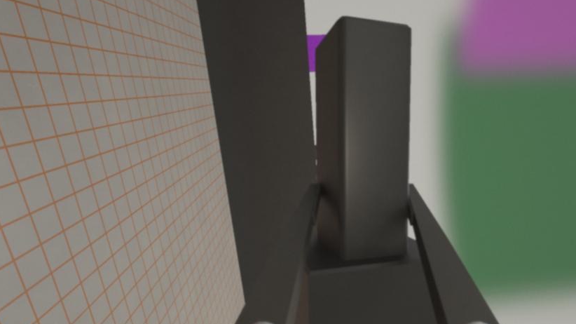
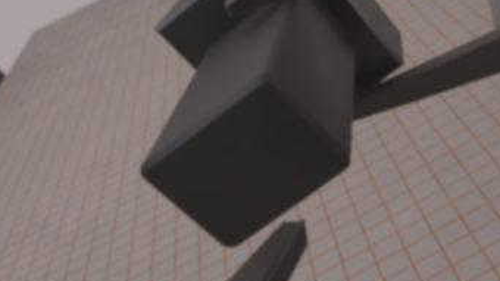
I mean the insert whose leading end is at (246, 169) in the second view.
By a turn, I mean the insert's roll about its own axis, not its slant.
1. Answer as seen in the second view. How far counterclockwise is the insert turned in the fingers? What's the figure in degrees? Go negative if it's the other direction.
20
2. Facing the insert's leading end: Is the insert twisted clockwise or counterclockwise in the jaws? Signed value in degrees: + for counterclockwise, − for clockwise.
20
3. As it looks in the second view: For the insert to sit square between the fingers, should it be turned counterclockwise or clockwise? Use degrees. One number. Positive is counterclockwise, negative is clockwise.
-20
